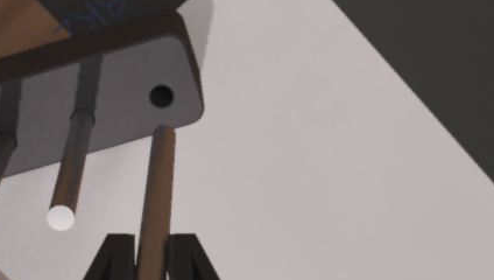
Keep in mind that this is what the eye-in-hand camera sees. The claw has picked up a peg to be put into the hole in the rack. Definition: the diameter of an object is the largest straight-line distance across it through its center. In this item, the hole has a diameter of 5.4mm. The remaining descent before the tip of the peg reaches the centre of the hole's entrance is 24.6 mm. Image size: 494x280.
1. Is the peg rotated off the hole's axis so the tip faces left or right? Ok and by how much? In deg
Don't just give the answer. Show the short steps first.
Tip at (164, 135)
50 mm back along its center line: (153, 247)
If it were straight, that would be at (165, 247)
The difference has a component of 11.9 px left
At about 6.14 px/mm, that's 11.9 / 6.14 = 1.9 mm
Its tail end leans asin(1.9 / 50) = 2° that way, so its tip points right
Answer: right, 2°
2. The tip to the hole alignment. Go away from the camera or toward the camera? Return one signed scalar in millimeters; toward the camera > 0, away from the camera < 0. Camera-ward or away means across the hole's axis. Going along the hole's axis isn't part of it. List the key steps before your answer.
Tip at (164, 135), hole at (161, 96)
Gap along the axis ≈ 24.6 mm
Pushed straight in, it lands at (163, 97)
Its miss has a component of 1.2 px away from the camera
Scale that way ≈ 3.99 px/mm
Offset = 1.2 / 3.99 = 0.3 mm
Answer: +0.3
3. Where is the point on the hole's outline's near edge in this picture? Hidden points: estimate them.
(161, 85)
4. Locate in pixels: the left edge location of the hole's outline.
(150, 96)
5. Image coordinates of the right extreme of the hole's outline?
(173, 96)
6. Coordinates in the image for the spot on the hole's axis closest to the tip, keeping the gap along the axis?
(161, 134)
